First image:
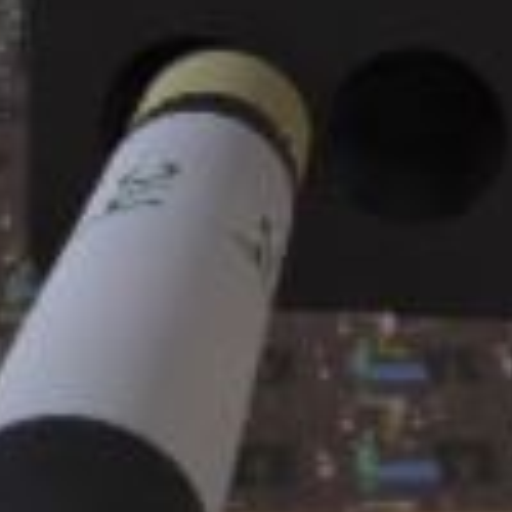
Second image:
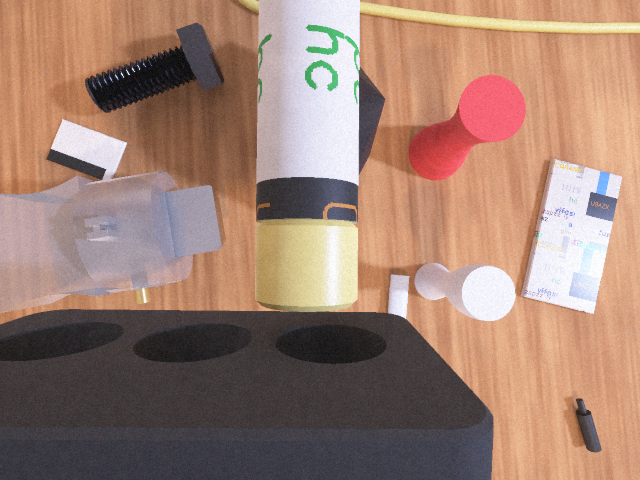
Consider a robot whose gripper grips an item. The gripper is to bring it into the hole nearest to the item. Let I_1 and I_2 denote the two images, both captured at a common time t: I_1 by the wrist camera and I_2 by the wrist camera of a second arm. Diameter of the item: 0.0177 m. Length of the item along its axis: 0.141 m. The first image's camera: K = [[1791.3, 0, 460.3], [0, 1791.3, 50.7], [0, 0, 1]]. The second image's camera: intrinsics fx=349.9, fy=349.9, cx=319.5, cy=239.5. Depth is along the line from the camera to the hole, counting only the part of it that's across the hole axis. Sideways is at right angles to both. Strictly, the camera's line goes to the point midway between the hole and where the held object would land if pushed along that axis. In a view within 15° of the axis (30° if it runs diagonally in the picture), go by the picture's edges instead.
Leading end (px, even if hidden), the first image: (225, 129)
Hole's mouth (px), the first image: (193, 126)
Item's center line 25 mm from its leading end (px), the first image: (191, 220)
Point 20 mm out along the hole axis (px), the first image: (163, 179)
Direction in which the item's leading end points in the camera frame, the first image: [0.00, -0.29, 0.96]
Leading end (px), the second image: (306, 303)
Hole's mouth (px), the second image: (330, 340)
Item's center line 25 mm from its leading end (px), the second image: (307, 160)
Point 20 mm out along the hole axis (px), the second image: (332, 230)
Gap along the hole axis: 7.3 mm
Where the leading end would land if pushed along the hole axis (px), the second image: (305, 344)
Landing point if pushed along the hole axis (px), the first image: (233, 112)

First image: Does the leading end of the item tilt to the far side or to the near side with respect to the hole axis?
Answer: Near side

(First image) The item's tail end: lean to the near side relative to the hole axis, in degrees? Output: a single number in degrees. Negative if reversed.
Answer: -4

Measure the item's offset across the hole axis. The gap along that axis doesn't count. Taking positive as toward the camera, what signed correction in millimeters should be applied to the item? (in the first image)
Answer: -3.6 mm

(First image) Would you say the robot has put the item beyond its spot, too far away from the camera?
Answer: No
